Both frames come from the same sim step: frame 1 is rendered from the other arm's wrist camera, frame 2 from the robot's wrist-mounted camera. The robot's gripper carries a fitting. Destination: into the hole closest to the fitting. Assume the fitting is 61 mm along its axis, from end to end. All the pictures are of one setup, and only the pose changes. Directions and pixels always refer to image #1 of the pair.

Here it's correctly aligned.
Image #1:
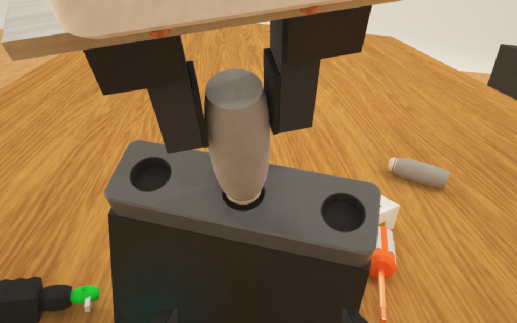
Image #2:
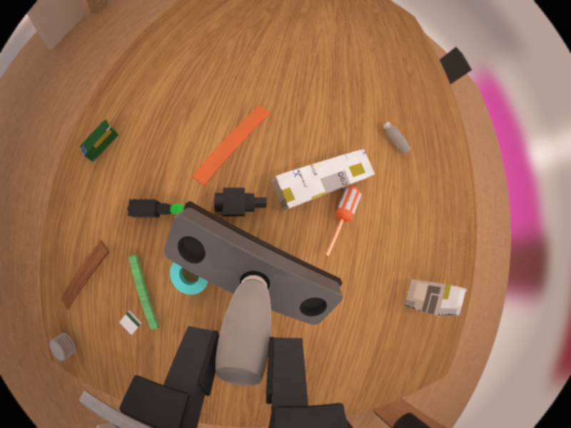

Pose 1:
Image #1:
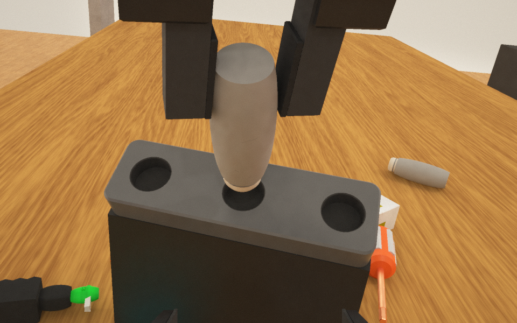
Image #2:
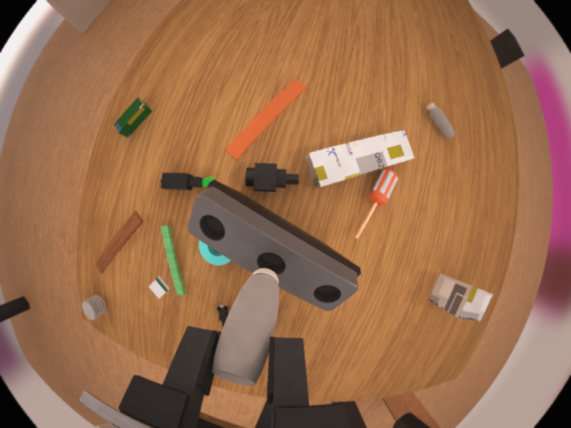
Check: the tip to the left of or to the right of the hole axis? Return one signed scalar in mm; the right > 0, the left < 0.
0
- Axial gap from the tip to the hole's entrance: 11 mm

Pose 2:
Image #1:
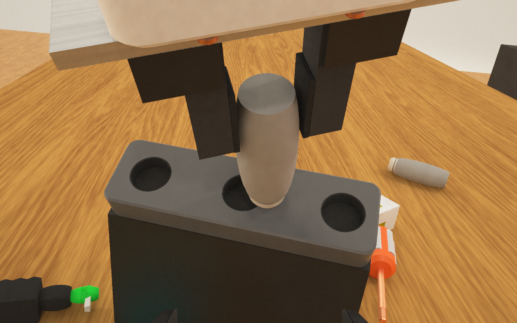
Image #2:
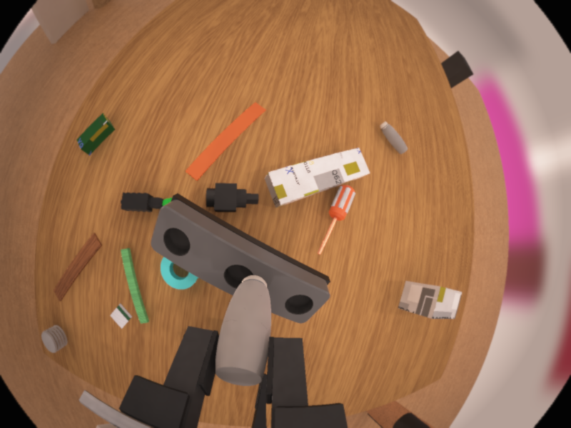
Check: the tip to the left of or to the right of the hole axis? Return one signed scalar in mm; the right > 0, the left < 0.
10
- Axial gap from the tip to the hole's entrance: 0 mm
